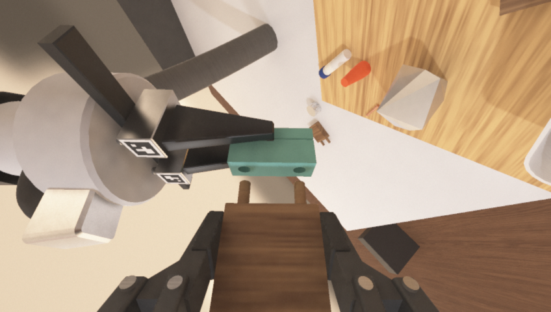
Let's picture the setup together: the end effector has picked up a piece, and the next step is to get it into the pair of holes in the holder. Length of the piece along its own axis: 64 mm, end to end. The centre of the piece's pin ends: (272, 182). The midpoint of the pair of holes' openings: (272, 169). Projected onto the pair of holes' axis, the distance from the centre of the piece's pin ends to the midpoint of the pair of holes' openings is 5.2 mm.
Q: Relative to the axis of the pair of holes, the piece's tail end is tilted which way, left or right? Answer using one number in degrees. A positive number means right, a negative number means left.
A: 0

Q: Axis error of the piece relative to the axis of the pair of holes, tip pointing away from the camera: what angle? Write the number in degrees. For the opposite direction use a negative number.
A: 0

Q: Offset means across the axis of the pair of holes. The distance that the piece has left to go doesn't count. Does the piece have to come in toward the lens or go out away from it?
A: in

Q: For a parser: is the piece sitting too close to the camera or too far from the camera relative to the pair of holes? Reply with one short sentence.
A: It is too far from the camera.

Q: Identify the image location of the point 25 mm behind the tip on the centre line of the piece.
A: (271, 225)

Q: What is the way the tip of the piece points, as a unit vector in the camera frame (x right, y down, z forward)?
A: [0.00, -0.84, 0.54]

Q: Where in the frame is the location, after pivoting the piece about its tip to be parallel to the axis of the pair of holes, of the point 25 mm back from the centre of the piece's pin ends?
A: (271, 225)

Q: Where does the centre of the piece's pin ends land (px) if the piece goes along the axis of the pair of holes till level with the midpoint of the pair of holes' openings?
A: (272, 174)
